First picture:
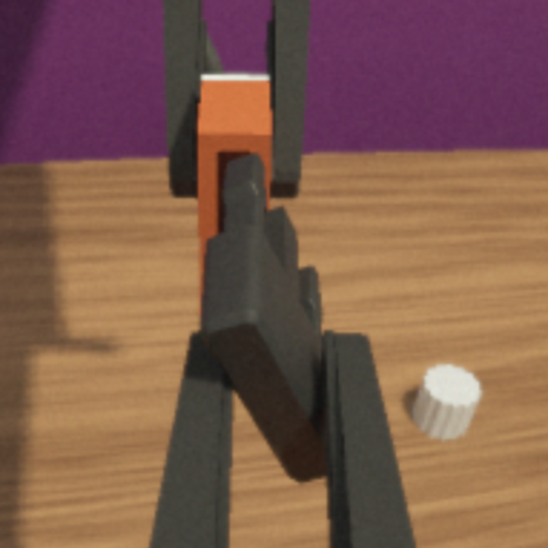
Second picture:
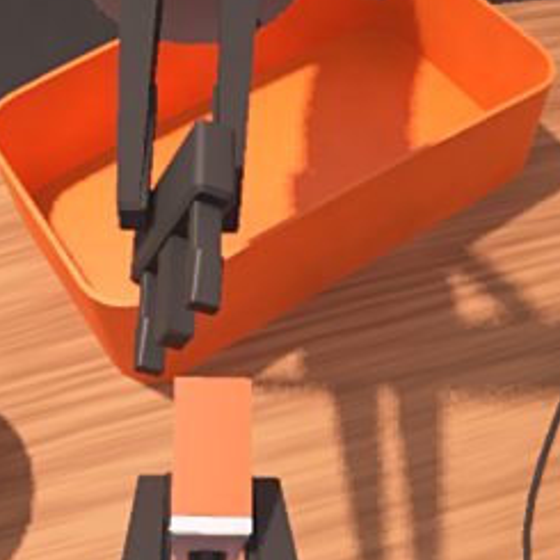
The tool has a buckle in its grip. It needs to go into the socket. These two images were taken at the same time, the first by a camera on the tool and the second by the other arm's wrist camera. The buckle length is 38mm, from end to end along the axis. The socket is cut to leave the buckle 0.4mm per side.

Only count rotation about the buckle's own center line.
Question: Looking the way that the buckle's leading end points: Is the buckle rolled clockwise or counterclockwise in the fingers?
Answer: Counterclockwise
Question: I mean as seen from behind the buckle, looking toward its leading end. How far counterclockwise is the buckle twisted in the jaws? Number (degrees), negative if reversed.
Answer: 23
